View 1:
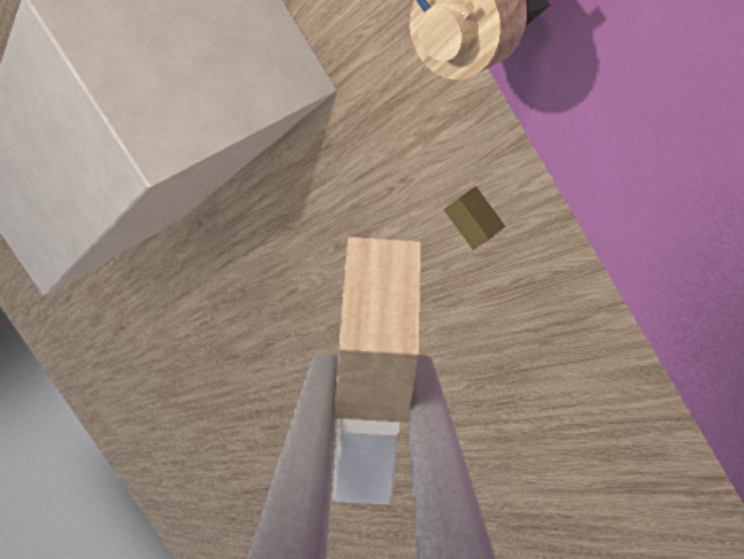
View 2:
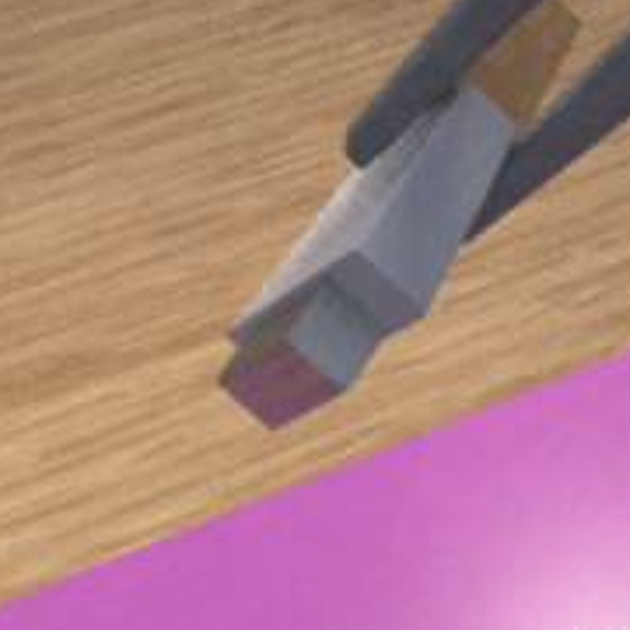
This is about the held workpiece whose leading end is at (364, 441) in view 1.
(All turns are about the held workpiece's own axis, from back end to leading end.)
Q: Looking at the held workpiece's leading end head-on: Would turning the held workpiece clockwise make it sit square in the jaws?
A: yes

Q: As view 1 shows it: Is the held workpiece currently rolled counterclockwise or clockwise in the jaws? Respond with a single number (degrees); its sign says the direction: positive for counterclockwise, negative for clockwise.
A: -2.8

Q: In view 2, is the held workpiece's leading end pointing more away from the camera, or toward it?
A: toward
